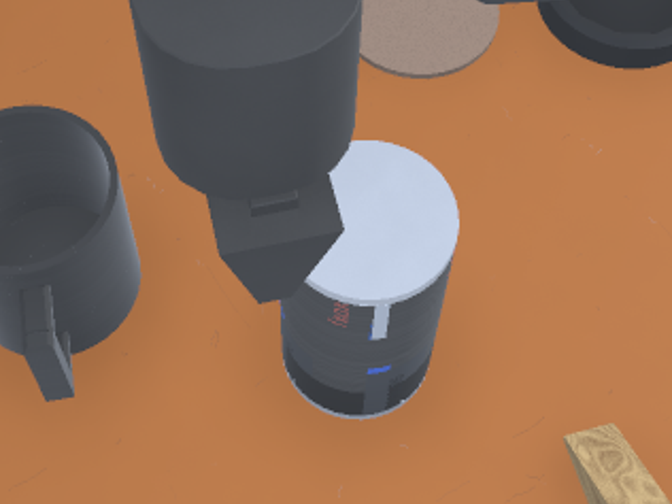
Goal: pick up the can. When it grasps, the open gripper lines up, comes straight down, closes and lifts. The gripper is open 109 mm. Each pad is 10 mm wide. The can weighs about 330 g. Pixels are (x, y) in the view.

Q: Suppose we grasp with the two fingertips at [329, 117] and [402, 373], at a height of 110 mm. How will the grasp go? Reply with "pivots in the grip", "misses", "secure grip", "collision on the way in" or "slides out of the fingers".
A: secure grip
